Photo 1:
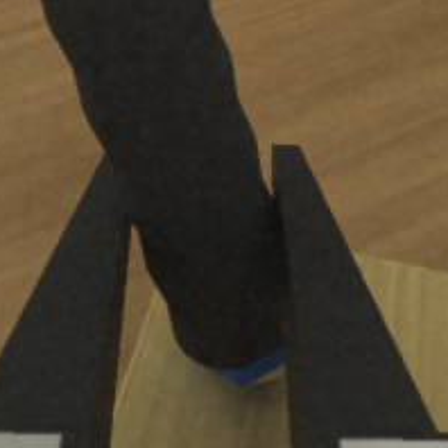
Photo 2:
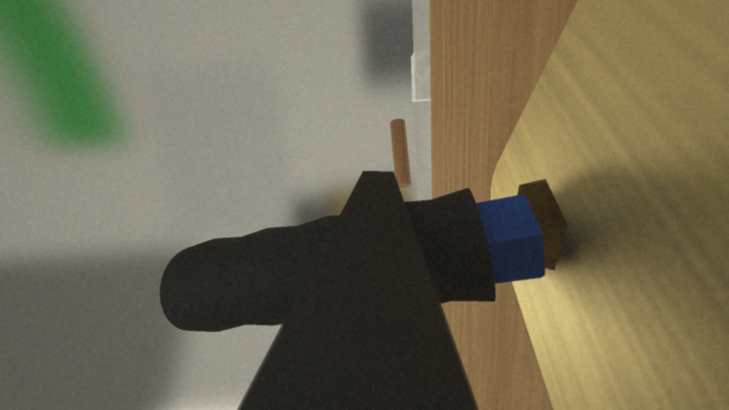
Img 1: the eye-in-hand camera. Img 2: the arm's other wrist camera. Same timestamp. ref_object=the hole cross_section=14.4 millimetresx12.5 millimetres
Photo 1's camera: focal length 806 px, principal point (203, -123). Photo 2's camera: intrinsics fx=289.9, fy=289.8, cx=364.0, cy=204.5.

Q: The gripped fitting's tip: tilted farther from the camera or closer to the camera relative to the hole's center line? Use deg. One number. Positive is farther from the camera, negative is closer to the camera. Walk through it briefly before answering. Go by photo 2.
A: If it were straight, the gripped fitting would be seen about 63° from end-on
It's seen about 76° from end-on
Its back end leans 76 - 63 = 13° farther from the camera, so its tip points closer to the camera
=> -13
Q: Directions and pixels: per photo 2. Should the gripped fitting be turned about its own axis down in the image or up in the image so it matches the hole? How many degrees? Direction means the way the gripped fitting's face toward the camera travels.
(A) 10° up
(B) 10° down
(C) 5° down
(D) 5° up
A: C
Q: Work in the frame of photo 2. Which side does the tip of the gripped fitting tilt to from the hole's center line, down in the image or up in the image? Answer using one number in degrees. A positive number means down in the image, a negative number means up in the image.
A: -6
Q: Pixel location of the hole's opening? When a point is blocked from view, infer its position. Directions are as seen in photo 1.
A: (250, 333)
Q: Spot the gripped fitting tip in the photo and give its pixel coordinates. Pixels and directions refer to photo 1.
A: (248, 338)
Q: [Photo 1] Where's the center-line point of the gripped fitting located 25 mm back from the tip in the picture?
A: (197, 193)
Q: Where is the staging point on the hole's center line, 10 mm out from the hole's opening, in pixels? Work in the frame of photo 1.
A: (251, 283)
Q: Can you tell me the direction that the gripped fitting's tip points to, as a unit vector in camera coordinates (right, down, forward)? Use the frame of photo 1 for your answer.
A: [0.25, 0.88, 0.40]
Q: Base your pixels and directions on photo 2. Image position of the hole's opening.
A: (535, 223)
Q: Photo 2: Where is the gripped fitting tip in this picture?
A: (528, 234)
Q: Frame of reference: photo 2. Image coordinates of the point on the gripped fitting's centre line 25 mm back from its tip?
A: (364, 260)
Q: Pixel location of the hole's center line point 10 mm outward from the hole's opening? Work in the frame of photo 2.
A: (467, 228)
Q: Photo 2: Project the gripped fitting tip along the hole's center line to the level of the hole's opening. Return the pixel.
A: (539, 233)
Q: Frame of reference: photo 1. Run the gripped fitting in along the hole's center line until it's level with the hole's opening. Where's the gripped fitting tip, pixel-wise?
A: (247, 345)
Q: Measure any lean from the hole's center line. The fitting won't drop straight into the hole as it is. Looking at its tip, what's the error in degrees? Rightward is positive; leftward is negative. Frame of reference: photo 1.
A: +14°
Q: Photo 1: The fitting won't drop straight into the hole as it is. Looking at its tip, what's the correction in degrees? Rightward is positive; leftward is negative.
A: -14°
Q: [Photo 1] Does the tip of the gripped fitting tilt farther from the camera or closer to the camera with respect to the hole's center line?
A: closer
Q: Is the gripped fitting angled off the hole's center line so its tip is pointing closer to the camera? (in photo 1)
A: yes
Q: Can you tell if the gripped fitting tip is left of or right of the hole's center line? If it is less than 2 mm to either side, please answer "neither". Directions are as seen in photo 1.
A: neither
